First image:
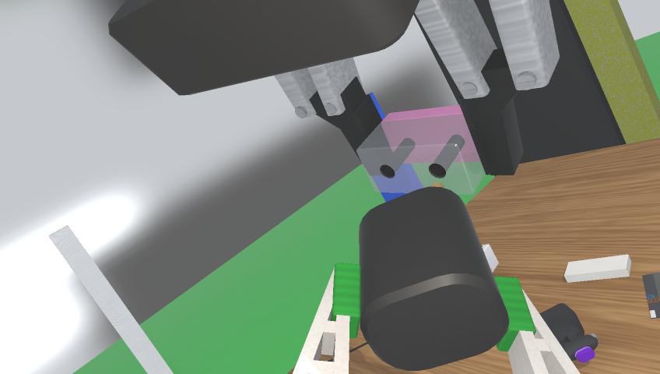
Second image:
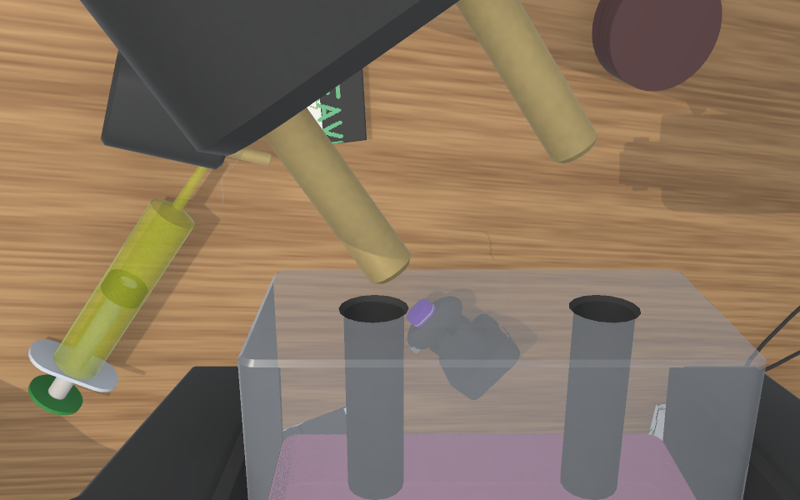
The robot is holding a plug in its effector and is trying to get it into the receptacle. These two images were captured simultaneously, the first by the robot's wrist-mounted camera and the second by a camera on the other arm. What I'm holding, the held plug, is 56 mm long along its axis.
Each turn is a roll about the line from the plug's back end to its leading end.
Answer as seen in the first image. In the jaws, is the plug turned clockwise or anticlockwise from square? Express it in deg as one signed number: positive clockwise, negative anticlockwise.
-31.3
